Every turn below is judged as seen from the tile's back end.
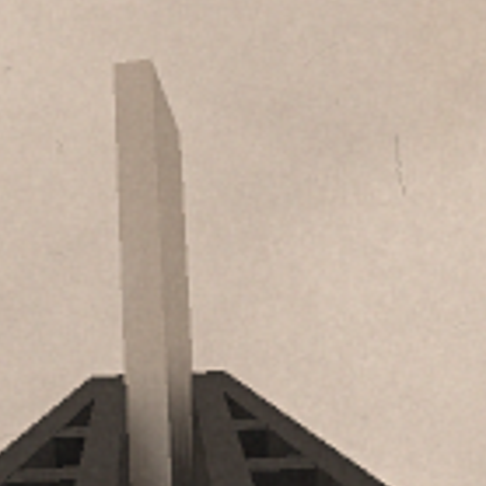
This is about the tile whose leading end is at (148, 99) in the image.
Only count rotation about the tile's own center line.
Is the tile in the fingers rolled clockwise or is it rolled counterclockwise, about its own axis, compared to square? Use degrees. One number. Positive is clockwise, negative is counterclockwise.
-12
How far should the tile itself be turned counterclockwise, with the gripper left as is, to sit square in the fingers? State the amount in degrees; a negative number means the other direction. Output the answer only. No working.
-12
